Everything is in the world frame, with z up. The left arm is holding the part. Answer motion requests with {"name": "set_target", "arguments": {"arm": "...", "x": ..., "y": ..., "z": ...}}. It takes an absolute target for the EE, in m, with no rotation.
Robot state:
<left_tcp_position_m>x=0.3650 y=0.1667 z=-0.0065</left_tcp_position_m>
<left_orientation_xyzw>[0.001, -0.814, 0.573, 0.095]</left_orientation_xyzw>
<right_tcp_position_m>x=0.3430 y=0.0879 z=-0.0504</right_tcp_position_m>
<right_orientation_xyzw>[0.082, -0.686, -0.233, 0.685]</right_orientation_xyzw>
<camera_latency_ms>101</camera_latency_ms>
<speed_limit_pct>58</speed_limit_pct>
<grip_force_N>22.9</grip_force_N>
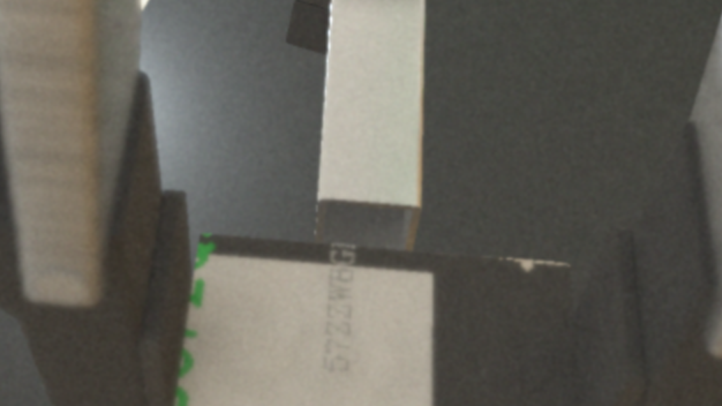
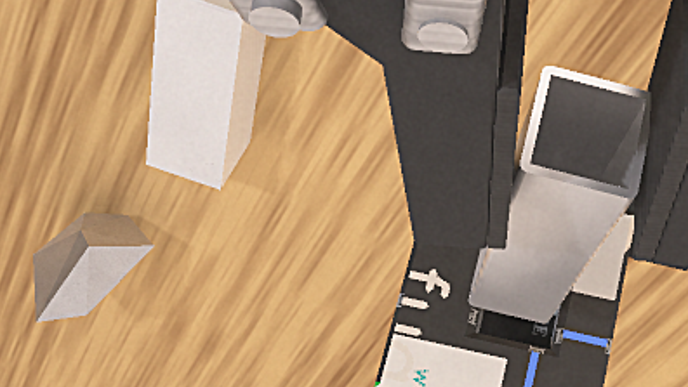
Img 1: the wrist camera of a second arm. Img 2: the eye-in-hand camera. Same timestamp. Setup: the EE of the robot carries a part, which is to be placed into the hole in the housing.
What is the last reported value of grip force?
22.9 N
